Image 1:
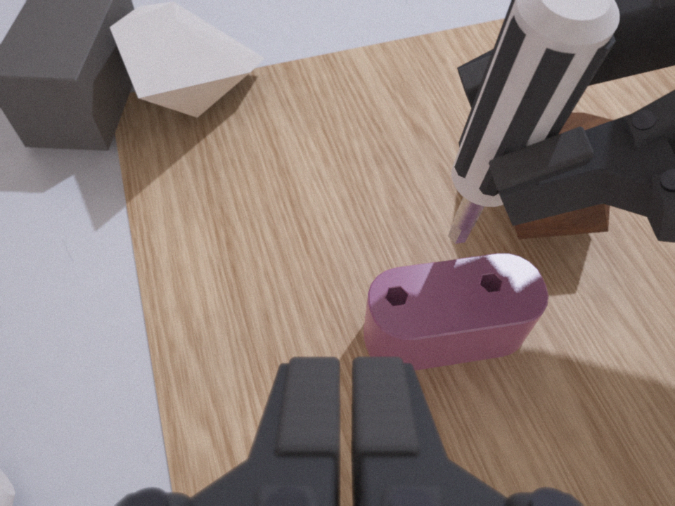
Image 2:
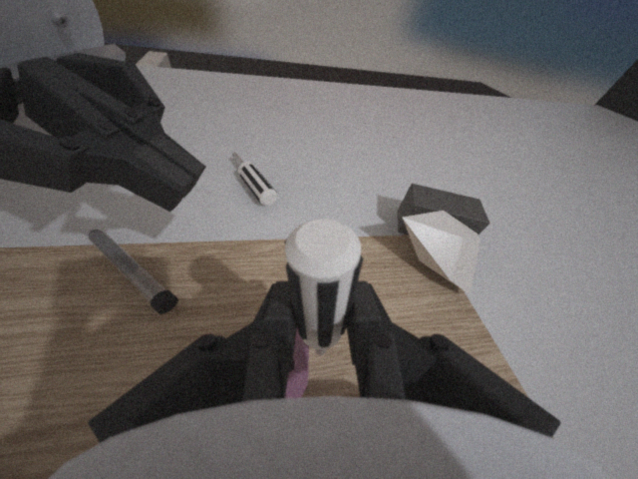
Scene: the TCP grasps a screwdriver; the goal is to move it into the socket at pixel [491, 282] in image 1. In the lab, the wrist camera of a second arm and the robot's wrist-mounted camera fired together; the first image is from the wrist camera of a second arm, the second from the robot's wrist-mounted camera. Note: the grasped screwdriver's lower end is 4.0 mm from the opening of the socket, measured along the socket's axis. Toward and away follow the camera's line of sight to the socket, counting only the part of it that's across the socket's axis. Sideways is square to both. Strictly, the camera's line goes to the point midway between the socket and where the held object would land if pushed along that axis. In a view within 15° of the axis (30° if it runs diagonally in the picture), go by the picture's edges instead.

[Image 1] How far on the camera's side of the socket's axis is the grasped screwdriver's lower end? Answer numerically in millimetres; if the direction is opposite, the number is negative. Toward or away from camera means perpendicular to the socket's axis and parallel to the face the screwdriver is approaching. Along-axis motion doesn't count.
-10.2
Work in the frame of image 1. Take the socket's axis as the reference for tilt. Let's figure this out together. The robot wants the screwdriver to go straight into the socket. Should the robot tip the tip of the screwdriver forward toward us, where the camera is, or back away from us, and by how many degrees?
Forward toward us, 6 degrees.
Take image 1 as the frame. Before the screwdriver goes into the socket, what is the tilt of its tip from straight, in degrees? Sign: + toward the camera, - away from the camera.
-6°
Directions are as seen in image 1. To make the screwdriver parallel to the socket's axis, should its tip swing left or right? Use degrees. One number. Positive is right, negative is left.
4
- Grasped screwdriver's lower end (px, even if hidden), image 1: (457, 235)
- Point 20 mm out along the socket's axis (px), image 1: (507, 248)
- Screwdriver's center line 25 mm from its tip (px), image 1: (476, 197)
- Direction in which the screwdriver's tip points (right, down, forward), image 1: [-0.04, 0.44, 0.90]
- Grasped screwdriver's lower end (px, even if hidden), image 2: (320, 349)
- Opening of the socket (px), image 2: (288, 364)
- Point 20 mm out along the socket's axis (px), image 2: (290, 355)
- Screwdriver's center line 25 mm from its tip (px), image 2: (321, 334)
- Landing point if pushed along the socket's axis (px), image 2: (319, 351)
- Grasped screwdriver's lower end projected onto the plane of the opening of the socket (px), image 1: (455, 242)
